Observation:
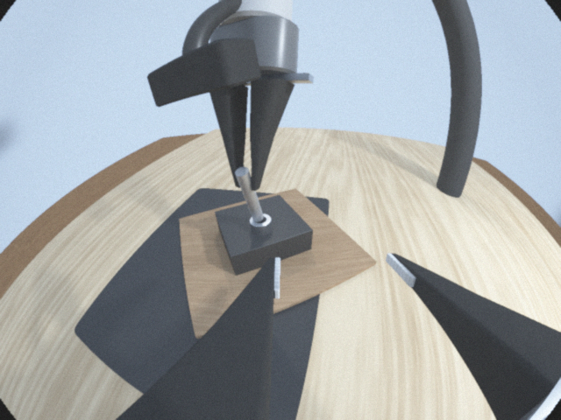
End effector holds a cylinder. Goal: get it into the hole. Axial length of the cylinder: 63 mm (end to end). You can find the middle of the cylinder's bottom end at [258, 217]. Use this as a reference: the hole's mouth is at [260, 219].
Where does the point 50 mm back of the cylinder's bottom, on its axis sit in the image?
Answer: [245, 182]
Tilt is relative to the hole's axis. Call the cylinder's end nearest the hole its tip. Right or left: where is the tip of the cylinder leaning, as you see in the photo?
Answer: right
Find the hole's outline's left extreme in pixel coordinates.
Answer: [254, 220]
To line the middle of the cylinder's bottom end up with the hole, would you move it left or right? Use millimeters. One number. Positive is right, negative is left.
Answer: 2.1
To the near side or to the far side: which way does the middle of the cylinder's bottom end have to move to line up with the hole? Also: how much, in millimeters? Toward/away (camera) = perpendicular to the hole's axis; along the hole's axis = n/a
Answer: Near side, 1.8 mm
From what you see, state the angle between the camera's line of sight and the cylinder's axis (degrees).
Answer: 38 deg
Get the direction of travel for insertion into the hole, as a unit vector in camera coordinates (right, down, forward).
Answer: [0.03, 0.83, 0.55]
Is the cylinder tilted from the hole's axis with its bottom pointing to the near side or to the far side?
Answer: Far side
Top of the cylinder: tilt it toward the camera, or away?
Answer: Away
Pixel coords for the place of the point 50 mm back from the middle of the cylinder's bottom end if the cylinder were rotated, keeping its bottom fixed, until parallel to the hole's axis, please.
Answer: [253, 171]
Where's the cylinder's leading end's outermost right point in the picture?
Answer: [263, 216]
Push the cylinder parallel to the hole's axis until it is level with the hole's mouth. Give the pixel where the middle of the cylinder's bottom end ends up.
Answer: [258, 218]
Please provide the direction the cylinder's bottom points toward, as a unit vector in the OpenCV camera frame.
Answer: [0.12, 0.60, 0.79]
